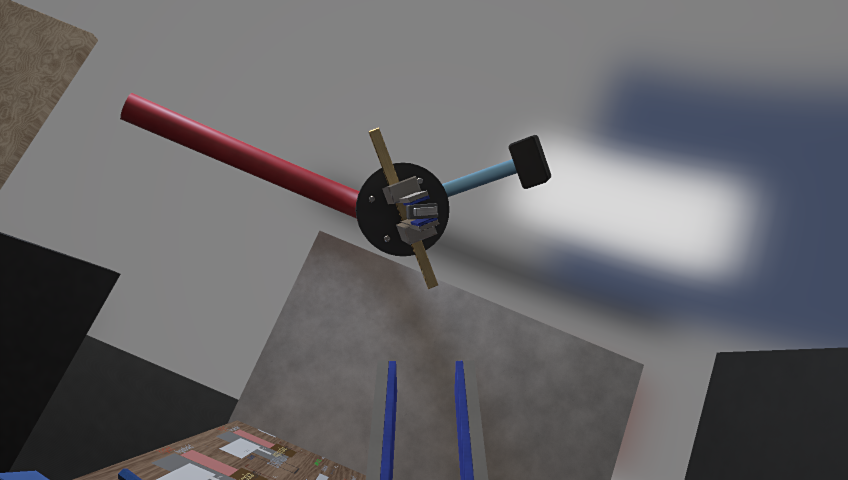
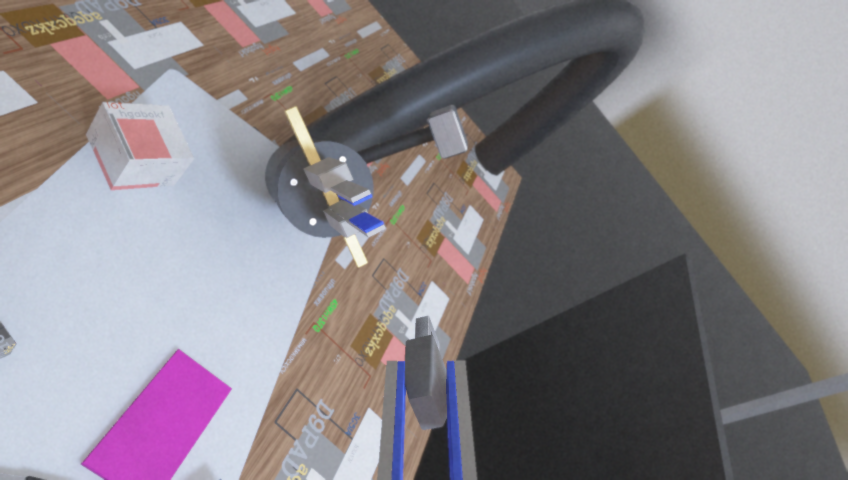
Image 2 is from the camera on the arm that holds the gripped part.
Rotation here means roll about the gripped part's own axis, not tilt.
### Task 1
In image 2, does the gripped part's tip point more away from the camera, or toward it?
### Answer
Away
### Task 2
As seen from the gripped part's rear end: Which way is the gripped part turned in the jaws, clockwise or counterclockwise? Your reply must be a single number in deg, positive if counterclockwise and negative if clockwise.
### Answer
+16.7
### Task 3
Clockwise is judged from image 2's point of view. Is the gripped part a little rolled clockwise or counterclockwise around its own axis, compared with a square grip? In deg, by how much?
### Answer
Counterclockwise, 16.7 degrees
